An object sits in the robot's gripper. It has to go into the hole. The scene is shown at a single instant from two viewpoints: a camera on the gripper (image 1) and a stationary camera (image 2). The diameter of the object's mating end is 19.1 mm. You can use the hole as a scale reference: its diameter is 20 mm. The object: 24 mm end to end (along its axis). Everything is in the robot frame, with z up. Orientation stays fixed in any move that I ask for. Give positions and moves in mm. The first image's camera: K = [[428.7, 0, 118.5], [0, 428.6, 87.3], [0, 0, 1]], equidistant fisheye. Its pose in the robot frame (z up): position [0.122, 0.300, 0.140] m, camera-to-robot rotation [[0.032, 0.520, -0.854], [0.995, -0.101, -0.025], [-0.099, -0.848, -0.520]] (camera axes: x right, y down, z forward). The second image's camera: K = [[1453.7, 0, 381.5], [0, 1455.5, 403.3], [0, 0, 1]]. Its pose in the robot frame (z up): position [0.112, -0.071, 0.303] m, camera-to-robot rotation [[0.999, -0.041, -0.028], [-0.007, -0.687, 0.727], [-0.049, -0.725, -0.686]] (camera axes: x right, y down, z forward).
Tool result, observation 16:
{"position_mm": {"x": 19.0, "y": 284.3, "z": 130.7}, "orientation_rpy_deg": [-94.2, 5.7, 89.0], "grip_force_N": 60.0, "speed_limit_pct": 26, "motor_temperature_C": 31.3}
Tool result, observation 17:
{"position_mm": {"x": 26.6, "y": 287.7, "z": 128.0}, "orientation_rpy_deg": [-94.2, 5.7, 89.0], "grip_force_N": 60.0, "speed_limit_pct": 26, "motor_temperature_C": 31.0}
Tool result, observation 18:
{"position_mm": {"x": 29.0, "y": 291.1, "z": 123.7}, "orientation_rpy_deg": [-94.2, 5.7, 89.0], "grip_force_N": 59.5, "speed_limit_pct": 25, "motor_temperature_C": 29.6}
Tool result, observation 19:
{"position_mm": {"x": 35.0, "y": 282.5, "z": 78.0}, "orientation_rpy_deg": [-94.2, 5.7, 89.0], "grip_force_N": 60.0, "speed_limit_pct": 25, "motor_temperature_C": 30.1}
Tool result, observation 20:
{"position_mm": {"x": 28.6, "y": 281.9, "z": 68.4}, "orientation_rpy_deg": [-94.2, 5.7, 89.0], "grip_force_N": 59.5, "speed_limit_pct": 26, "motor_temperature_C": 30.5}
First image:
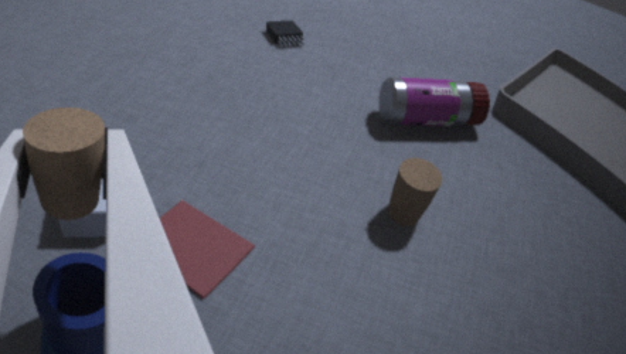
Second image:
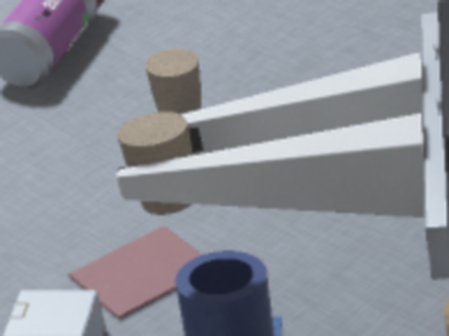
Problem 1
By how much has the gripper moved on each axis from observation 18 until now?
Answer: {"x": -0.4, "y": -9.2, "z": -55.3}

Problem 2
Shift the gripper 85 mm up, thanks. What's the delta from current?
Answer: {"x": 0.0, "y": 0.0, "z": 85.0}

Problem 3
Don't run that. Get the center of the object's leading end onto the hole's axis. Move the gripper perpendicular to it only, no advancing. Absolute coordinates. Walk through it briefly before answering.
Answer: Now at {"x": 28.6, "y": 281.9, "z": 68.4}
Move by {"x": 11.9, "y": 0.4, "z": 0.0}
x: 28.6 + 11.9 = 40.5
y: 281.9 + 0.4 = 282.3
z: 68.4 + 0.0 = 68.4
Answer: {"x": 40.5, "y": 282.3, "z": 68.4}
